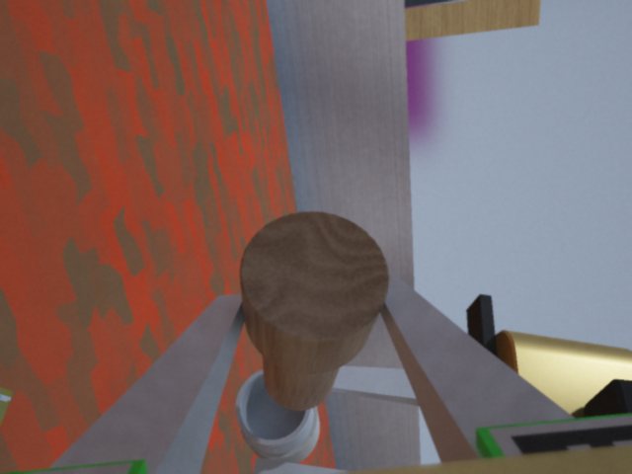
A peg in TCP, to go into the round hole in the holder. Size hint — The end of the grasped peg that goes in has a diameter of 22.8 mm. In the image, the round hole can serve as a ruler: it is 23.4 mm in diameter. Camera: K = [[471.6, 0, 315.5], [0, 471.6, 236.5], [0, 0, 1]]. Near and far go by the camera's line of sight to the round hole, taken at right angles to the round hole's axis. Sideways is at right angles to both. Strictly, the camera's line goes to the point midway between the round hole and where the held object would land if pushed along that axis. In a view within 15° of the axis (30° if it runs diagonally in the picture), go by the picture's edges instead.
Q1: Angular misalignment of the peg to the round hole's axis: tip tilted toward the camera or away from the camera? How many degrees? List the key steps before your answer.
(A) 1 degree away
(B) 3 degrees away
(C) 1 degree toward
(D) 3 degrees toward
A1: Tip at [298, 375]
50 mm back along its center line: [309, 307]
If it were straight, that would be at [282, 305]
The difference has a component of 9.9 px toward the camera
At about 3.87 px/mm, that's 9.9 / 3.87 = 2.6 mm
Its tail end leans asin(2.6 / 50) = 3° that way, so its tip points away from the camera
So: B
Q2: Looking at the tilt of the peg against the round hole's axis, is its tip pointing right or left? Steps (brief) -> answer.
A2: Tip at [298, 375]
50 mm back along its center line: [309, 307]
If it were straight, that would be at [282, 305]
The difference has a component of 24.9 px right
At about 4.29 px/mm, that's 24.9 / 4.29 = 5.8 mm
Its tail end leans asin(5.8 / 50) = 7° that way, so its tip points left
So: left
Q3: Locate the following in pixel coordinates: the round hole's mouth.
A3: [273, 404]
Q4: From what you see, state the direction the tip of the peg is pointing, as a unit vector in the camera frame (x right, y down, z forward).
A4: [-0.08, 0.56, 0.82]
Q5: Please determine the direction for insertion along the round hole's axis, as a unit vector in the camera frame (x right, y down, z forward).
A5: [0.05, 0.57, 0.82]
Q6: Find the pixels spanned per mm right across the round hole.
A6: 2.9
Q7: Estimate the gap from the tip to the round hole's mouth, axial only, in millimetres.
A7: 18.0 mm
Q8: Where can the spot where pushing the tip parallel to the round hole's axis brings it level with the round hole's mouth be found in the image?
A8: [302, 392]
